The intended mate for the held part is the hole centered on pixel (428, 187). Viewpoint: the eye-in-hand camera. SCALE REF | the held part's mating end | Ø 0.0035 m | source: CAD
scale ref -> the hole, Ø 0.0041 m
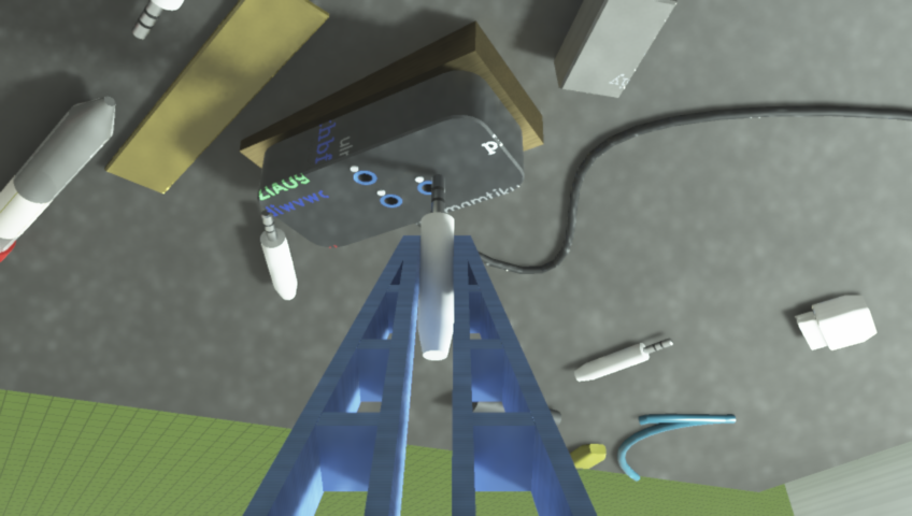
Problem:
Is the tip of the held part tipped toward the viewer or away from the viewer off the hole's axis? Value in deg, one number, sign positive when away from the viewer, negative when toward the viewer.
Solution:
0
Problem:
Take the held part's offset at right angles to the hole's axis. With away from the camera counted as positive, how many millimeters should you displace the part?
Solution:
6 mm
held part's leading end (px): (438, 177)
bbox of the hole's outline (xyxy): [421, 183, 436, 192]
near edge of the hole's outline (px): (428, 183)
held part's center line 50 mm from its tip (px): (435, 353)
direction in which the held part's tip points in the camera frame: [0.00, -0.86, 0.51]
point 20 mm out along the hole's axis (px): (427, 250)
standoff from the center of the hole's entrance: 1 mm
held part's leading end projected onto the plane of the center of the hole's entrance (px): (438, 173)
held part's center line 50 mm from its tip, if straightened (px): (435, 352)
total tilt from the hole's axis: 0°
